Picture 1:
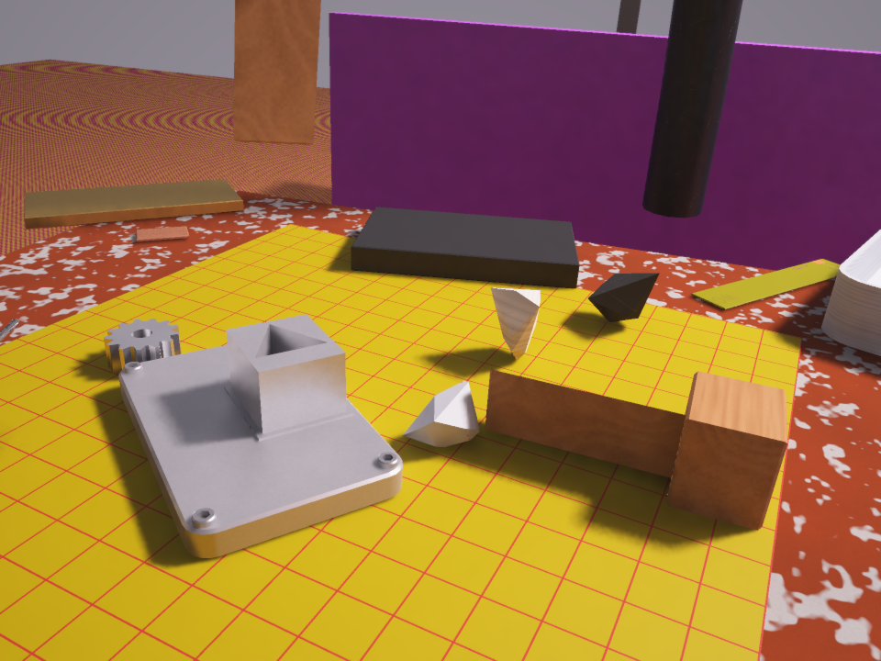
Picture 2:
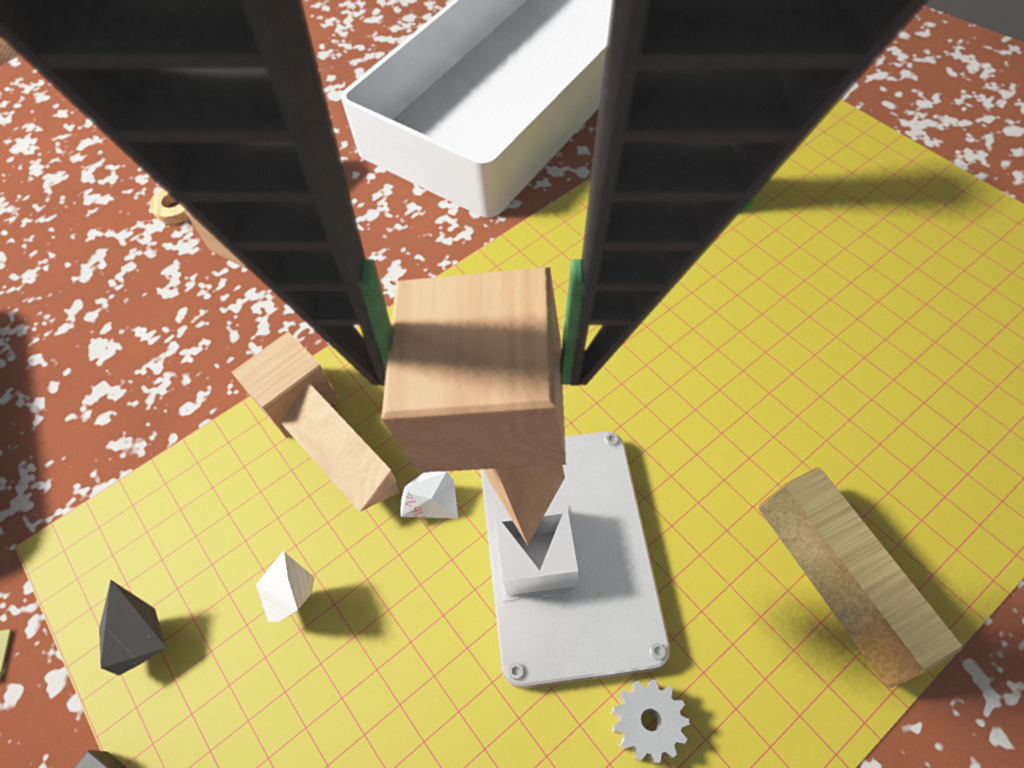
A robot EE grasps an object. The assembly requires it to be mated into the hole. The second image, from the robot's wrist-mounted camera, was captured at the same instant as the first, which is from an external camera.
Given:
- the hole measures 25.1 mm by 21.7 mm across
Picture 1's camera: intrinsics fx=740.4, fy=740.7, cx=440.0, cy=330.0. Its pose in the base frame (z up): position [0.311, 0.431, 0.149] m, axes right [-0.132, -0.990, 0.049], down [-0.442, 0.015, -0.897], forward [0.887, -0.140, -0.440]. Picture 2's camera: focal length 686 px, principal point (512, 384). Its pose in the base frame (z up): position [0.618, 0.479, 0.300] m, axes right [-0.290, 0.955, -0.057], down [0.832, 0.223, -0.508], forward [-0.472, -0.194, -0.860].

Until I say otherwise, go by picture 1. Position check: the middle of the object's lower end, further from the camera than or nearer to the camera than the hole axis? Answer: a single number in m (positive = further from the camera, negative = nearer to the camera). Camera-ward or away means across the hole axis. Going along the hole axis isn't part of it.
0.0105
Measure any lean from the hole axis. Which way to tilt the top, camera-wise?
Toward the camera.
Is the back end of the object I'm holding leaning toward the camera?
No.
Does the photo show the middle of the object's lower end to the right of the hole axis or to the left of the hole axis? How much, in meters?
left, 0.0017 m
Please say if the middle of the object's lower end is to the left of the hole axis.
yes
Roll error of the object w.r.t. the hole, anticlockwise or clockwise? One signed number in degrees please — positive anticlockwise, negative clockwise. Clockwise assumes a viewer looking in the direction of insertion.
-7
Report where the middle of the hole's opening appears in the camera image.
(284, 341)
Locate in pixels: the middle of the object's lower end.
(268, 139)
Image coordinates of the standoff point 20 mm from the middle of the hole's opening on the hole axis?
(281, 285)
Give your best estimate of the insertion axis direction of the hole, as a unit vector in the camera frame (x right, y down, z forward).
[-0.05, 0.90, 0.44]
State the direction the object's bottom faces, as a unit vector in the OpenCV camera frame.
[-0.12, 0.91, 0.40]
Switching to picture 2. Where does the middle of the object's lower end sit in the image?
(527, 501)
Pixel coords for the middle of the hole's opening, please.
(534, 534)
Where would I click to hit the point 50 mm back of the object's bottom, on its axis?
(502, 431)
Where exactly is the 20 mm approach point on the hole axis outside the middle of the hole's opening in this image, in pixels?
(533, 517)
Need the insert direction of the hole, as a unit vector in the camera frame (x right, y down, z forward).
[0.06, 0.51, 0.86]
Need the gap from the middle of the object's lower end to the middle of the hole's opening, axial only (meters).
0.0646 m
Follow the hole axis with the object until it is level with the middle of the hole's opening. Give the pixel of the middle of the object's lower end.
(533, 561)
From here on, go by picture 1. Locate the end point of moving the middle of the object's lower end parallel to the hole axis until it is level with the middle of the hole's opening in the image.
(278, 327)
